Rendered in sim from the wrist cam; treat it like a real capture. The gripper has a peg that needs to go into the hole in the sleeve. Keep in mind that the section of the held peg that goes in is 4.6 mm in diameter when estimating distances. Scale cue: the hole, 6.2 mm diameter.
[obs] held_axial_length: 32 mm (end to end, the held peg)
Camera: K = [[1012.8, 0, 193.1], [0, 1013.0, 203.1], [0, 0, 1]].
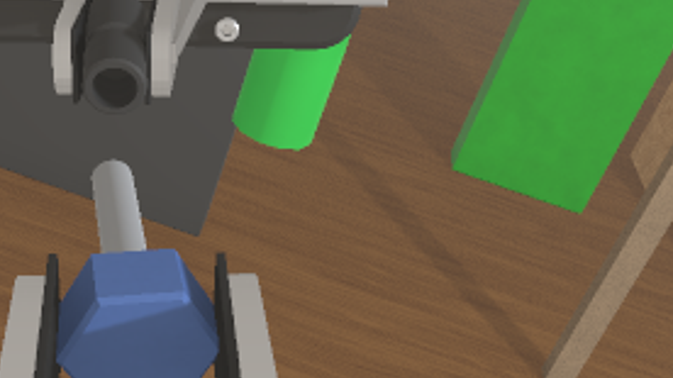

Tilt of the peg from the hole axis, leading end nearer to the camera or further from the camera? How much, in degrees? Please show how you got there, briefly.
If it were straight, the peg would be seen about 34° from end-on
It's seen about 30° from end-on
Its rear end leans 34 - 30 = 4° nearer to the camera, so its leading end points further from the camera
=> further, 4 degrees

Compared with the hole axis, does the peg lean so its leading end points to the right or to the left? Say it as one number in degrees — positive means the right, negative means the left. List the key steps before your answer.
Leading end at [111, 175]
30 mm back along its center line: [139, 345]
If it were straight, that would be at [105, 364]
The difference has a component of 33.0 px to the right
At about 11.26 px/mm, that's 33.0 / 11.26 = 2.9 mm
Its rear end leans asin(2.9 / 30) = 6° that way, so its leading end points to the left
=> -6

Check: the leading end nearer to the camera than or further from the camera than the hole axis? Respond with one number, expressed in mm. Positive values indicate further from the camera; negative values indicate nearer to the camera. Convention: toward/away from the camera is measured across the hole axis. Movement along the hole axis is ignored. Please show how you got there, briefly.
Leading end at [111, 175], hole at [114, 88]
Gap along the axis ≈ 23.8 mm
Pushed straight in, it lands at [114, 74]
Its miss has a component of 13.8 px nearer to the camera
Scale that way ≈ 6.62 px/mm
Offset = 13.8 / 6.62 = 2.1 mm
=> -2.1
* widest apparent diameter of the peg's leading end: 31 px
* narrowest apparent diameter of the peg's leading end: 27 px
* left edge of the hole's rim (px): [91, 87]
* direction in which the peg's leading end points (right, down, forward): [-0.15, -0.52, 0.84]
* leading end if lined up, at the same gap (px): [111, 190]
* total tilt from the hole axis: 7 degrees
